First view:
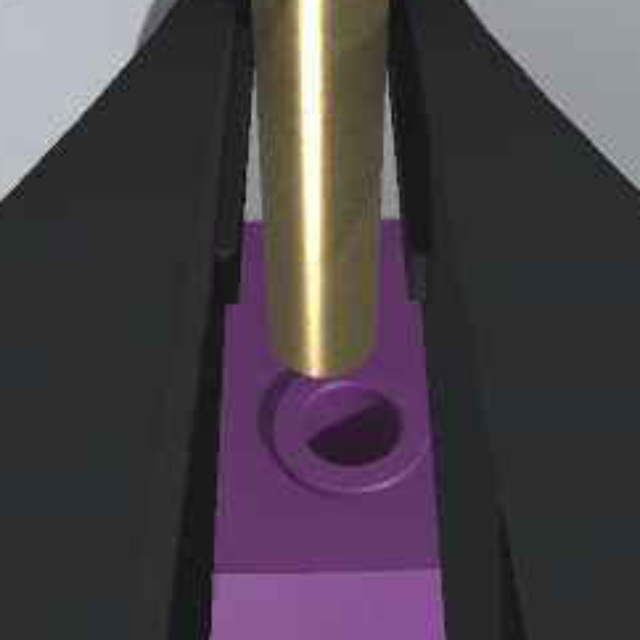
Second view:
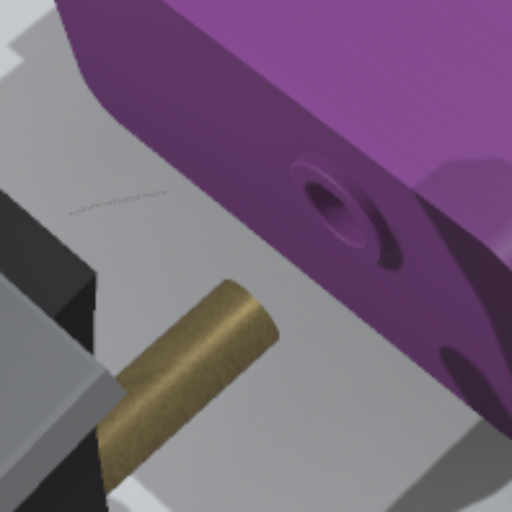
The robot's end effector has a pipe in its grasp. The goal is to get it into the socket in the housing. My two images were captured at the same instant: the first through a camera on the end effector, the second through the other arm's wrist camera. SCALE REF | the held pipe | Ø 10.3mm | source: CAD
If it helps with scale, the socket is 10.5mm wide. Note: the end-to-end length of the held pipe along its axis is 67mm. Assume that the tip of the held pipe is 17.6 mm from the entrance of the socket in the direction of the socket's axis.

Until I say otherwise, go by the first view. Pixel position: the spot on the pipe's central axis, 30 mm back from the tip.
(320, 104)

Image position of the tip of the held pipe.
(322, 334)

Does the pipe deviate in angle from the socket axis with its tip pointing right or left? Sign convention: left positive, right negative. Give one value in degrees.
0.0

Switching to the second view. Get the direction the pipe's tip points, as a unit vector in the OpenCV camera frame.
[0.71, -0.64, 0.31]

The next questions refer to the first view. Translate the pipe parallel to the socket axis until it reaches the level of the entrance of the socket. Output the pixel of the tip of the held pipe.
(324, 433)

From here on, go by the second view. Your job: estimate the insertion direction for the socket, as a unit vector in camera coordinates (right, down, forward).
[0.71, -0.64, 0.31]

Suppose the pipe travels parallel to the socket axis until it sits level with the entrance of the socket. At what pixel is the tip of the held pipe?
(349, 222)

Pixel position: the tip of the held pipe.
(251, 309)

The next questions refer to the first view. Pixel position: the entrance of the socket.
(350, 422)

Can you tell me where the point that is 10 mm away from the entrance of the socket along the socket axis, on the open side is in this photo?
(351, 368)

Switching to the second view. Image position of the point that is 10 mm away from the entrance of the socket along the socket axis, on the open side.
(279, 264)

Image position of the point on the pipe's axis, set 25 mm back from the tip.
(104, 441)

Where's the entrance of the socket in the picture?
(334, 215)

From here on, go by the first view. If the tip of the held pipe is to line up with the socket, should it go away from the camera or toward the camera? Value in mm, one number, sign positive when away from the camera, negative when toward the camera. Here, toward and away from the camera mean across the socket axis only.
1

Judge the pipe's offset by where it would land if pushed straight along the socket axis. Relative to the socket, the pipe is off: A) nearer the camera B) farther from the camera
A

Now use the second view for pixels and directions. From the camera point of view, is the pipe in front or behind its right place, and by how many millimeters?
In front, 3 mm

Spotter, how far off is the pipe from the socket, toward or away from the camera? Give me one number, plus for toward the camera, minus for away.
+3 mm
